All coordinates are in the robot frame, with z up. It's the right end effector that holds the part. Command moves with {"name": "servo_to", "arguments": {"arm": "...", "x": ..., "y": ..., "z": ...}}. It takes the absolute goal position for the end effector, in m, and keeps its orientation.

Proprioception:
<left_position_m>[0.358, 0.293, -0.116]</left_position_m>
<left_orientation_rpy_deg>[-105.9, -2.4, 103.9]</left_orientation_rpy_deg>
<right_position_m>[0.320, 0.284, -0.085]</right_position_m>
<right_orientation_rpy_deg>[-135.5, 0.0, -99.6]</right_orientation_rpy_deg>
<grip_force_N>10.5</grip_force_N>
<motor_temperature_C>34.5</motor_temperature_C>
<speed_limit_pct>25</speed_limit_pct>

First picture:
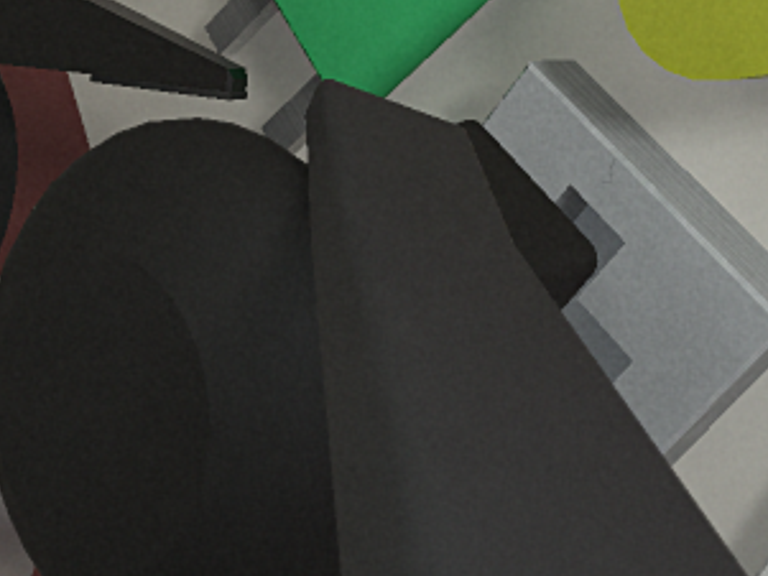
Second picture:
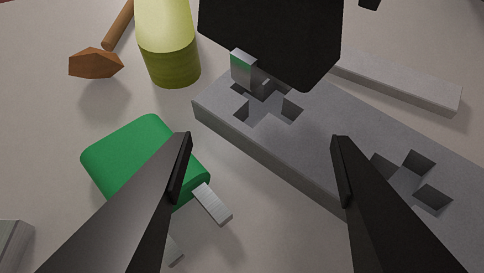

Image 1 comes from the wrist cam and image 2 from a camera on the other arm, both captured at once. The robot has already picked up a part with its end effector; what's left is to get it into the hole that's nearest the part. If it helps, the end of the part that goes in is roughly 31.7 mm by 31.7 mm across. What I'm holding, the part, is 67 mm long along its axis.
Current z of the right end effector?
-0.085 m
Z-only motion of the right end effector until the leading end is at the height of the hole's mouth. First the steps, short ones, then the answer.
Now at [0.320, 0.284, -0.085]
Move by [0.000, 0.000, -0.016]
x: 0.320 + 0.000 = 0.320
y: 0.284 + 0.000 = 0.284
z: -0.085 - 0.016 = -0.101
Final answer: {"name": "servo_to", "arguments": {"arm": "right", "x": 0.320, "y": 0.284, "z": -0.101}}
